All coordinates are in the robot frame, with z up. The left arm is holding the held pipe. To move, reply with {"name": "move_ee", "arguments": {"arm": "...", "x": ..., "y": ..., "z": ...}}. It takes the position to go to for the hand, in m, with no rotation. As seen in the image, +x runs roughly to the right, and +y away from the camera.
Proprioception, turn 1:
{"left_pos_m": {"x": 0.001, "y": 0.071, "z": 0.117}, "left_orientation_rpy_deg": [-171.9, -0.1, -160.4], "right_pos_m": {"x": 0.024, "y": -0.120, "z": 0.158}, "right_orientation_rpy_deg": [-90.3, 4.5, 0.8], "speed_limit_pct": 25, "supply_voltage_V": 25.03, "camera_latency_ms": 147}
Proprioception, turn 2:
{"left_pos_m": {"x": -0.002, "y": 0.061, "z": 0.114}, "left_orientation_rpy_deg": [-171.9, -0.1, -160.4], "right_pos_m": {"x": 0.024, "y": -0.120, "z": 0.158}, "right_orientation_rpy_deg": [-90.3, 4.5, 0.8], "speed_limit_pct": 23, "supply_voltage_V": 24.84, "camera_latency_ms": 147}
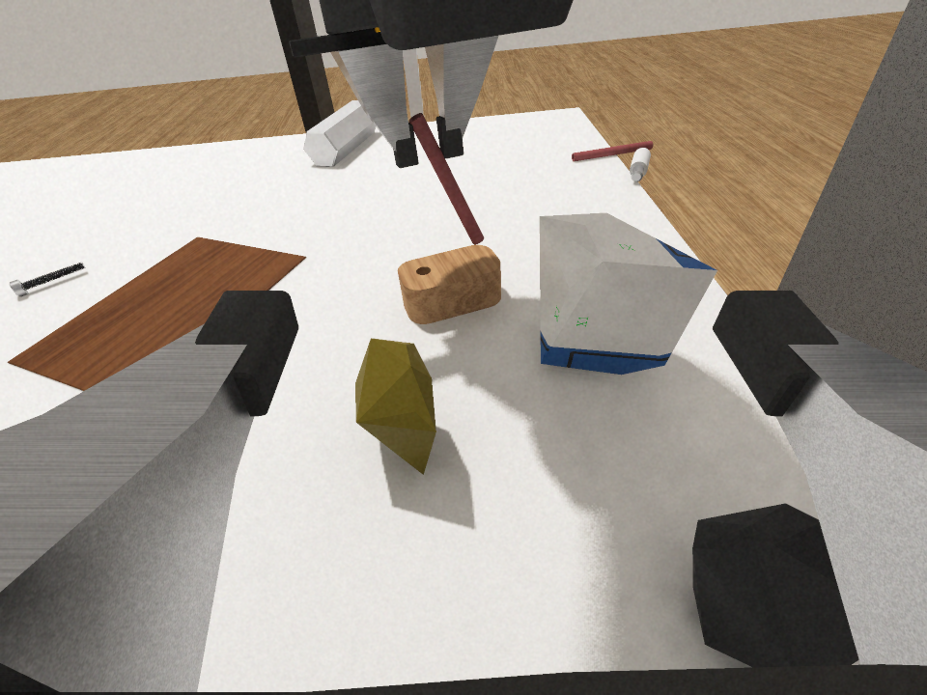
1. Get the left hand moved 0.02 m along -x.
{"name": "move_ee", "arguments": {"arm": "left", "x": -0.022, "y": 0.061, "z": 0.114}}
